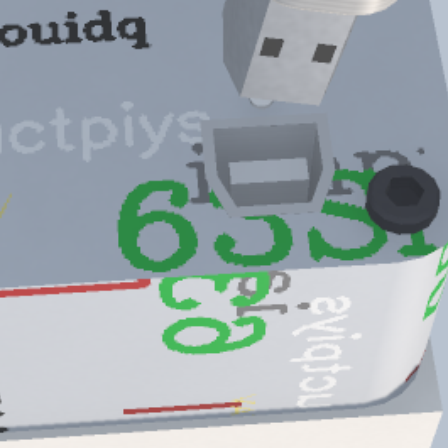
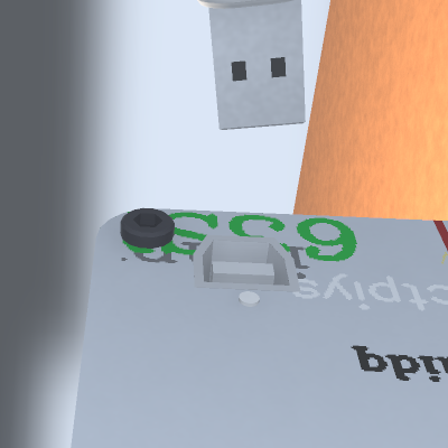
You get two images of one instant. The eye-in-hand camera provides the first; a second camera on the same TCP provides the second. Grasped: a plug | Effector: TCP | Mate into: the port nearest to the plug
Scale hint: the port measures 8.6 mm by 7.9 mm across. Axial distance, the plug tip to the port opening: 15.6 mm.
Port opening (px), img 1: [269, 164]
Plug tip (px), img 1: [278, 61]
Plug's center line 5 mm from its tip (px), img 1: [294, 13]
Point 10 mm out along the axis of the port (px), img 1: [275, 83]
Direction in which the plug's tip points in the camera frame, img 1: [-0.17, 0.41, 0.90]
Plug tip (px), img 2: [261, 113]
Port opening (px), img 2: [243, 262]
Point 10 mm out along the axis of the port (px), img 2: [254, 177]
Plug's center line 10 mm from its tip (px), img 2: [255, 10]
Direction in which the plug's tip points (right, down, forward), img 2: [0.13, 0.85, 0.51]
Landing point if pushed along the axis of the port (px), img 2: [245, 247]
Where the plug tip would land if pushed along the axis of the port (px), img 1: [268, 192]

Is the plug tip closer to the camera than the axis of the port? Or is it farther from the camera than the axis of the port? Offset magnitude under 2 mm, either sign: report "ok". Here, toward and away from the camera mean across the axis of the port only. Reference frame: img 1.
Closer

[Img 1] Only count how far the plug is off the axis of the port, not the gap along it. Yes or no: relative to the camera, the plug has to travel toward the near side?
No

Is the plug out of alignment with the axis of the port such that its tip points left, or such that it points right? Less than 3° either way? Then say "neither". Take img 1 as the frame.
Left

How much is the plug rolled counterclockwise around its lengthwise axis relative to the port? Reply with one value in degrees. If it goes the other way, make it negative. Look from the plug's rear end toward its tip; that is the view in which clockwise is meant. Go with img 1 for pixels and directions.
-4

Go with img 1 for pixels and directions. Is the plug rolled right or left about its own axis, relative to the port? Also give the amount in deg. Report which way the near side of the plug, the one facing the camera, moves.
Left, 4°
